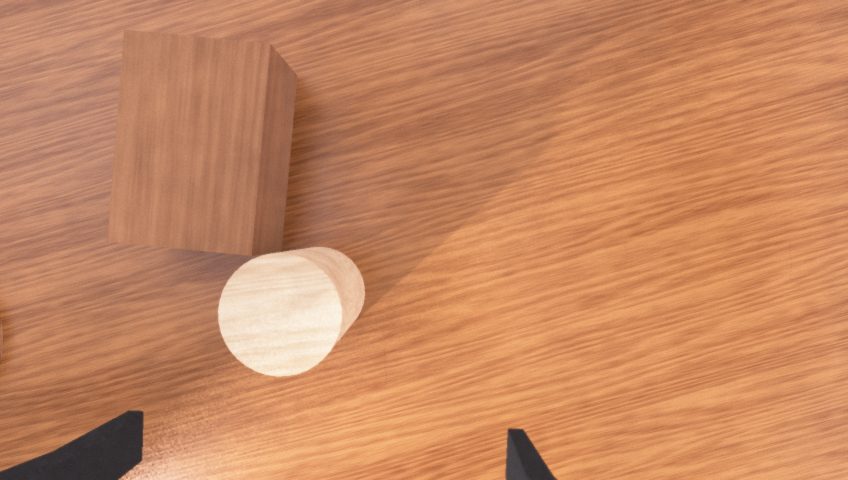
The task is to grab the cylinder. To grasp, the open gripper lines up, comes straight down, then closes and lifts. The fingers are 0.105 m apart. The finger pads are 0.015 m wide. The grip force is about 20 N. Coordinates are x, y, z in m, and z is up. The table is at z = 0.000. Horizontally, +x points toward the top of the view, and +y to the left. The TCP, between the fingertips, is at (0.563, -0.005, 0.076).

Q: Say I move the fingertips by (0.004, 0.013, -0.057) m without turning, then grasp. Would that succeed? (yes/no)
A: no

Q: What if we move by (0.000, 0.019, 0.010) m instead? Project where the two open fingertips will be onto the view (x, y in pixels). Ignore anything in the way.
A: (43, 455) and (440, 475)

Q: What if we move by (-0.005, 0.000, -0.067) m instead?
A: (246, 373) and (477, 384)

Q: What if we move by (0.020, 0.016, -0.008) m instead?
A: (109, 357) and (449, 373)

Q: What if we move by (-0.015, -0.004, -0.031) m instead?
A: (211, 433) and (500, 447)
